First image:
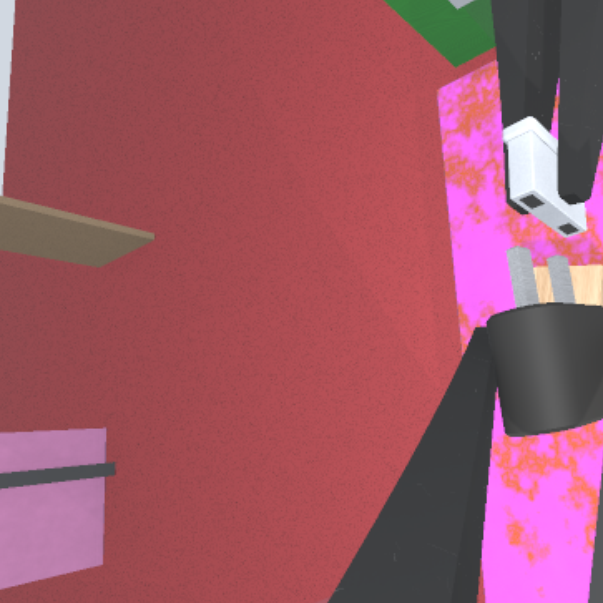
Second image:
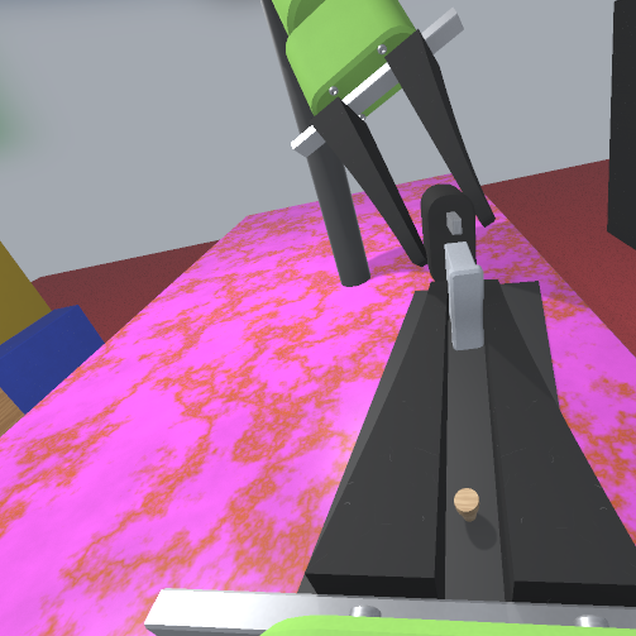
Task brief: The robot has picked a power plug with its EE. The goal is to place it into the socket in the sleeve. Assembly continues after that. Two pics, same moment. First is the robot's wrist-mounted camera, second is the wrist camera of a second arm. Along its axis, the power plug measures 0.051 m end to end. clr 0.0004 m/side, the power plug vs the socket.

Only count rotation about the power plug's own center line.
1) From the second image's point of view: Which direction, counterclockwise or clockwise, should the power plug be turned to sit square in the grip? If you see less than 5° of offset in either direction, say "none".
counterclockwise
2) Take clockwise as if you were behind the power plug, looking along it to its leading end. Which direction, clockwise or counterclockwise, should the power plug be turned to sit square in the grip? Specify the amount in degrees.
31.0° clockwise
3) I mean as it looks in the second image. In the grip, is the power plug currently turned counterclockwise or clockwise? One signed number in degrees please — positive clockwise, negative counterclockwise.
31.0
